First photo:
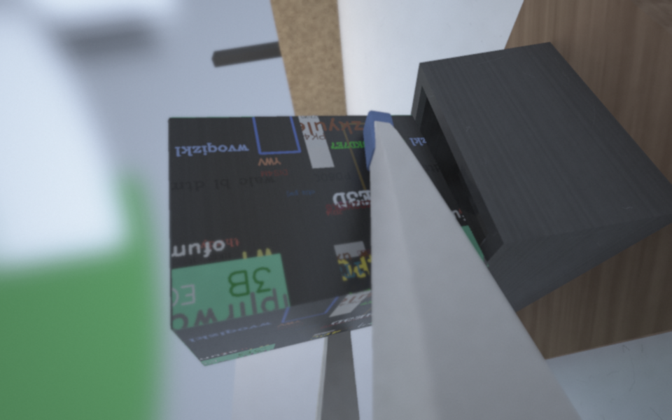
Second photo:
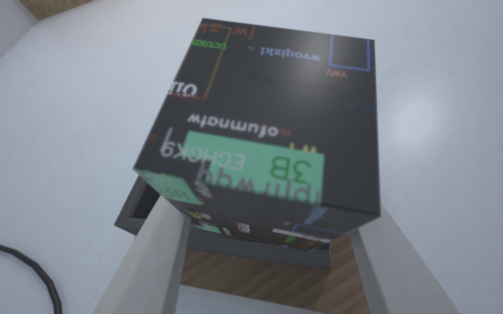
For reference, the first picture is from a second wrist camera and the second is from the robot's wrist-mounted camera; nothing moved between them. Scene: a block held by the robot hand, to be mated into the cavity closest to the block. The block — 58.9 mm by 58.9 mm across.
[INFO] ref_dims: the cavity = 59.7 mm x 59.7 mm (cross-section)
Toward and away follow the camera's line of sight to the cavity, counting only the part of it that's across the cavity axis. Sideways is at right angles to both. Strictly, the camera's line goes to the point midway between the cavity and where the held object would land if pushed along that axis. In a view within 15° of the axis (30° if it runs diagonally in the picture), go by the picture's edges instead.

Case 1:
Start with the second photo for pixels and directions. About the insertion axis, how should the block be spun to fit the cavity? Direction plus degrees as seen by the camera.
CCW 2°

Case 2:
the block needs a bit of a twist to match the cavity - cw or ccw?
ccw

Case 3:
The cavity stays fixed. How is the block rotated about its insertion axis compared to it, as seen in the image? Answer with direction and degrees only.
clockwise 2 degrees

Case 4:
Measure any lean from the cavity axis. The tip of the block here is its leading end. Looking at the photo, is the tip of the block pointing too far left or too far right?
It's pointing too far left.

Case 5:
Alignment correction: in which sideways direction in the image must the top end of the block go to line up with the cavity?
Left

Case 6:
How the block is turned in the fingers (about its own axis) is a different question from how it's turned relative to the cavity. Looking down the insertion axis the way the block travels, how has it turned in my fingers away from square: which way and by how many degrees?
Clockwise, 12 degrees

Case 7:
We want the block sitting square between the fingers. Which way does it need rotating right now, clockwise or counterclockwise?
It needs rotating counterclockwise, by 12°.

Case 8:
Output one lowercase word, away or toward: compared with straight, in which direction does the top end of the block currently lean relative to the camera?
toward

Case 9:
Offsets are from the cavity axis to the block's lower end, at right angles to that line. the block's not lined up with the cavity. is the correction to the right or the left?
to the right

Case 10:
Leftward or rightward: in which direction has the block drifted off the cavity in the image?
Leftward

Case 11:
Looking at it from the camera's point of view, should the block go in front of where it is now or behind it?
behind
